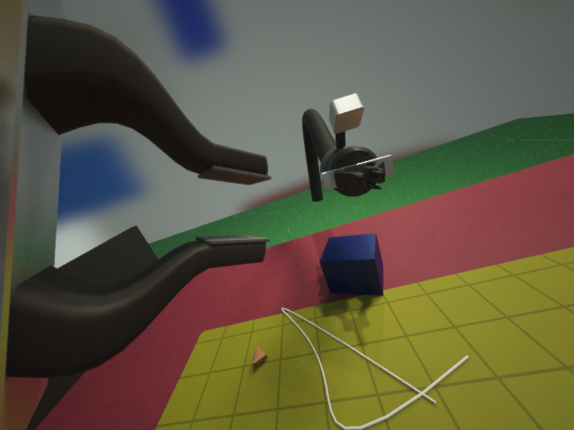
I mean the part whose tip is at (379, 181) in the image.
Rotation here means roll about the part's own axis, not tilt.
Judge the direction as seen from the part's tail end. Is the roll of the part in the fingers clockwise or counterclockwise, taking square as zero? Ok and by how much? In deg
Counterclockwise, 18°

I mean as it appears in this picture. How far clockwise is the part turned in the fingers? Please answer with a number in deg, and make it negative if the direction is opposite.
+18

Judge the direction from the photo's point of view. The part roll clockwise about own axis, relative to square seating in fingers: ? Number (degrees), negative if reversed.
+18
